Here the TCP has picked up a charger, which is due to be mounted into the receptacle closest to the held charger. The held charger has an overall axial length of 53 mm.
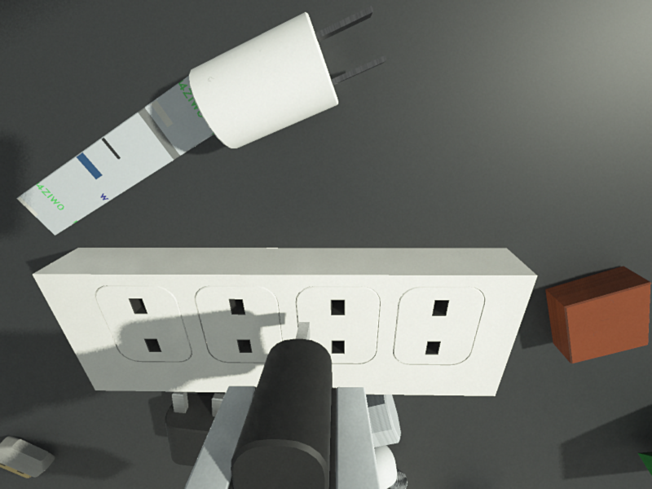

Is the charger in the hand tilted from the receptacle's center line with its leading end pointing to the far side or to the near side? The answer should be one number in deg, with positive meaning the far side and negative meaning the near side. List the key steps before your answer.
If it were straight, the charger would be seen about 47° from end-on
It's seen about 39° from end-on
Its back end leans 47 - 39 = 8° to the near side, so its leading end points to the far side
So: 8
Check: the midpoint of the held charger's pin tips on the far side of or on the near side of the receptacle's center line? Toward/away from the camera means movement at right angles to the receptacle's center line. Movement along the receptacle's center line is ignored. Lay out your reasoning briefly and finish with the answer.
Leading end at [306, 352], receptacle at [337, 328]
Gap along the axis ≈ 10.8 mm
Pushed straight in, it lands at [308, 332]
Its miss has a component of 6.6 px to the far side
Scale that way ≈ 1.77 px/mm
Offset = 6.6 / 1.77 = 3.7 mm
So: Far side
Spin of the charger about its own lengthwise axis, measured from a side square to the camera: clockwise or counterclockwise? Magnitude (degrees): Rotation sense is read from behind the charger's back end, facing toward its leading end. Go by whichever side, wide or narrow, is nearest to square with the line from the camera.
10° counterclockwise
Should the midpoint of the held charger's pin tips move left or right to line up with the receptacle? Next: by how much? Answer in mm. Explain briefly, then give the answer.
Leading end at [306, 352], receptacle at [337, 328]
Gap along the axis ≈ 10.8 mm
Pushed straight in, it lands at [308, 332]
Its miss has a component of 29.0 px left
Scale that way ≈ 2.32 px/mm
Offset = 29.0 / 2.32 = 12.5 mm
So: 12.5 mm right
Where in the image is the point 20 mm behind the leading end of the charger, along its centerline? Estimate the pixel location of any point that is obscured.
[299, 391]
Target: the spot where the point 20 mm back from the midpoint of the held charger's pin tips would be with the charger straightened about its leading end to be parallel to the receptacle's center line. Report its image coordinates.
[300, 397]
